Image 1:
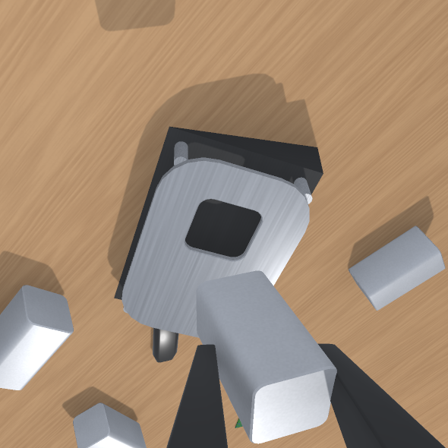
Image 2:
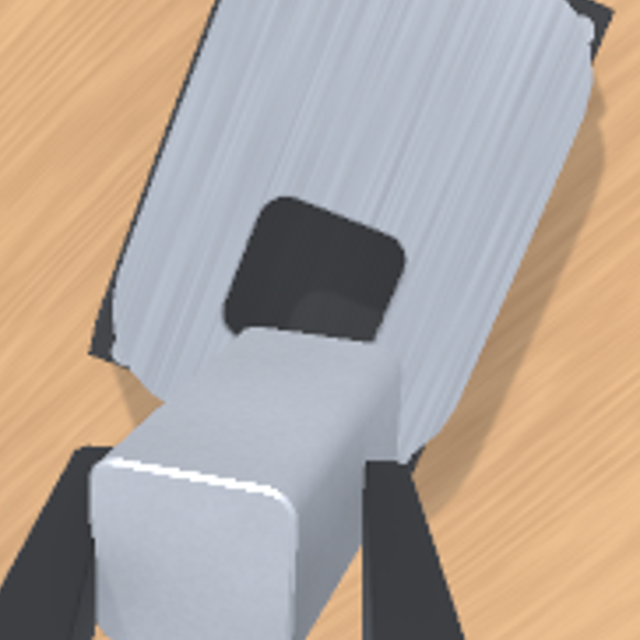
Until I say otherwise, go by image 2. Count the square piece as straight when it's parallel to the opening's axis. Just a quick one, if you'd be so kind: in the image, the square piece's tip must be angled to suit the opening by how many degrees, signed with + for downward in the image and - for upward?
+5°
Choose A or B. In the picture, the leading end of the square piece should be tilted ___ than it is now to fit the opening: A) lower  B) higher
A
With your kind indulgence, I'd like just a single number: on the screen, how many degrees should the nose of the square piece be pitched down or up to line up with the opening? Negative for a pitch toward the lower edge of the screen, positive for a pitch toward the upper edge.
-5°
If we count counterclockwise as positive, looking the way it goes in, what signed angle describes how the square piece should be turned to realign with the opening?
-19°
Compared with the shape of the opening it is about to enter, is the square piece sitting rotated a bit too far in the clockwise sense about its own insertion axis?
No
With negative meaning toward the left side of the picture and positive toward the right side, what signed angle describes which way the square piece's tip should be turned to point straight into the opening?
-18°
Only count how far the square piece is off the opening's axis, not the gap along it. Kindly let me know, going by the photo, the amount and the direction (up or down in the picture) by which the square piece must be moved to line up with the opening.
Up, 6.3 mm
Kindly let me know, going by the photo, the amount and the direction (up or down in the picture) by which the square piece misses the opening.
Down, 6.3 mm
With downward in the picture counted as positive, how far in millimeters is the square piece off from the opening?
+6.3 mm
